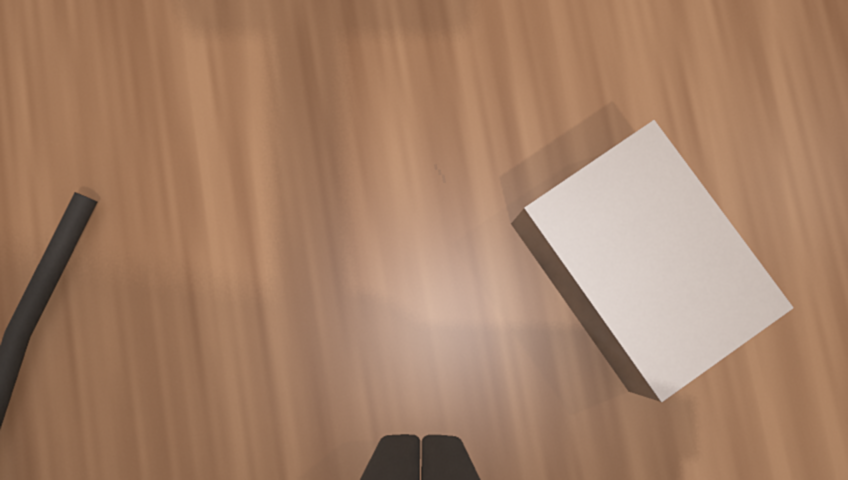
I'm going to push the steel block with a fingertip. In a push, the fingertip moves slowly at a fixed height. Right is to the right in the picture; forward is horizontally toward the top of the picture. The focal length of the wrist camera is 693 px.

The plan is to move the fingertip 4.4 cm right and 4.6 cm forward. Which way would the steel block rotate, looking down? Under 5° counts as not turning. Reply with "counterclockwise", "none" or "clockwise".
clockwise

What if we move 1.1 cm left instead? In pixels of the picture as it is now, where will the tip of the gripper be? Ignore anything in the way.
(361, 446)
